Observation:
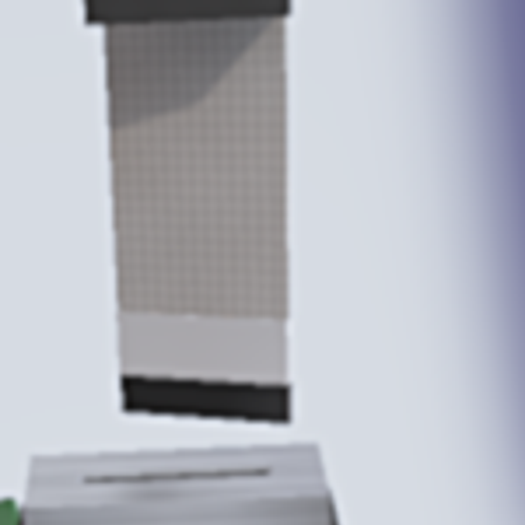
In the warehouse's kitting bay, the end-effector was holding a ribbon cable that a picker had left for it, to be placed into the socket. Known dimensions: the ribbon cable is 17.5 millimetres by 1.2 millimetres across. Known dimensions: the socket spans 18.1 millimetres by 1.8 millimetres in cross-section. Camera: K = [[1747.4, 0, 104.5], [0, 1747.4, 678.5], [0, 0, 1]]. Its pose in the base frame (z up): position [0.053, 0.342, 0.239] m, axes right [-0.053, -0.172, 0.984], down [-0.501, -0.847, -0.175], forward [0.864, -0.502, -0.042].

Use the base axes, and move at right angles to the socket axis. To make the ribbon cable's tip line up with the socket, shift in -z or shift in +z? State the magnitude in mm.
-z, 3.3 mm
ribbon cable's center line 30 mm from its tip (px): (195, 93)
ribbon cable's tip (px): (205, 417)

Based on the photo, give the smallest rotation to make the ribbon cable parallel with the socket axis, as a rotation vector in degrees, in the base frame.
[-1, -1, 6]
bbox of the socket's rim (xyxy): [81, 466, 268, 482]
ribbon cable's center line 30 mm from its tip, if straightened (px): (195, 99)
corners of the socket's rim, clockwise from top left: (82, 474), (267, 466), (268, 473), (81, 482)

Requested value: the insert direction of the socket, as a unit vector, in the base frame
[0.00, -0.99, -0.12]
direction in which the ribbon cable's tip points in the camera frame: [0.05, 0.91, 0.41]

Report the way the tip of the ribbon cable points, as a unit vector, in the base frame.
[-0.11, -0.99, -0.12]
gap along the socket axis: 4.6 mm
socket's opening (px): (174, 474)
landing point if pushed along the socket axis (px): (206, 462)

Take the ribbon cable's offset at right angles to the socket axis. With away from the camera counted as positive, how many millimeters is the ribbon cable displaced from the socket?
2.6 mm

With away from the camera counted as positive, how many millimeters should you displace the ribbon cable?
-2.6 mm

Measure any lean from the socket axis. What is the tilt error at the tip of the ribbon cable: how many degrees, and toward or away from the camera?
6° toward the camera

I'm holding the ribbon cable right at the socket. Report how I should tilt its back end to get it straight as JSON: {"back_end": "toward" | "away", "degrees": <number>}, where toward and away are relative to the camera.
{"back_end": "toward", "degrees": 6}

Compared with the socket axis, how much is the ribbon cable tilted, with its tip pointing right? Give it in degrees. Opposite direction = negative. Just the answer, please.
0
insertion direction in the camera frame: [0.06, 0.86, 0.50]

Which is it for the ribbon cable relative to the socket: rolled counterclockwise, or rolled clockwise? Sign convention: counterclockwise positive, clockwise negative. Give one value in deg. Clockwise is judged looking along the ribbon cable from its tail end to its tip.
-23
